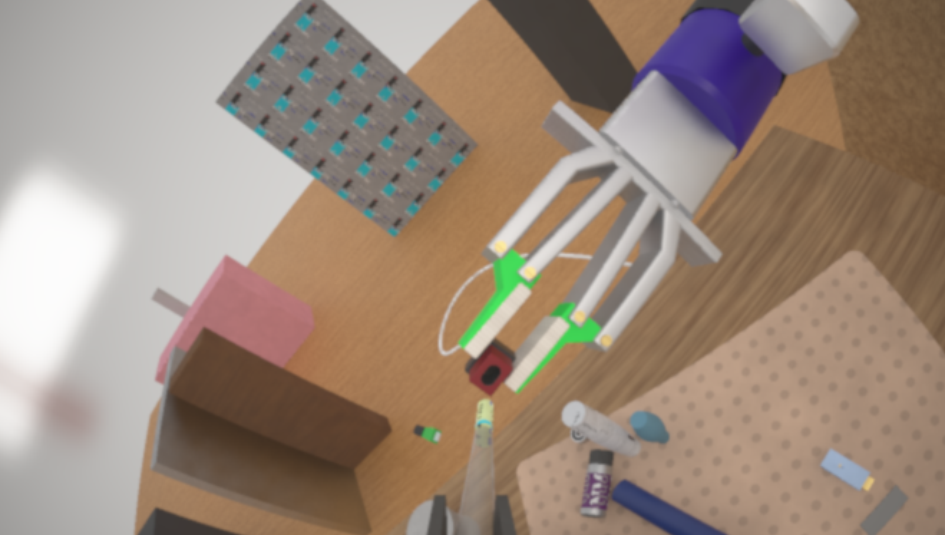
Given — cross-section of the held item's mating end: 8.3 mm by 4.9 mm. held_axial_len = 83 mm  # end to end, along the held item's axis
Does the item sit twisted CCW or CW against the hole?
It sits twisted 37° CCW.
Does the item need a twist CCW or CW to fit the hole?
It needs a 37° twist CW.
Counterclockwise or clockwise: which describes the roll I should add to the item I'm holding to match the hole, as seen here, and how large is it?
Clockwise, 37°.
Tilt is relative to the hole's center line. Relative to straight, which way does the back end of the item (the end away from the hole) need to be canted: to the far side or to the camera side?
Camera side
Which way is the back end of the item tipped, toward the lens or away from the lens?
Away from the lens
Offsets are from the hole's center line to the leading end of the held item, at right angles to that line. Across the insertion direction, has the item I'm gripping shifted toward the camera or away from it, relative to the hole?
It has shifted away from the camera.
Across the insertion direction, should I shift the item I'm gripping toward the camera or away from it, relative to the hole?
I should shift it toward the camera.
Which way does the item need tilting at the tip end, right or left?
Left
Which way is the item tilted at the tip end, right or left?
Right
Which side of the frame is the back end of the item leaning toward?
Left
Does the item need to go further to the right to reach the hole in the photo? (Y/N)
Y
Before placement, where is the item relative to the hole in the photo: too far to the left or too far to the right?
It's too far to the left.
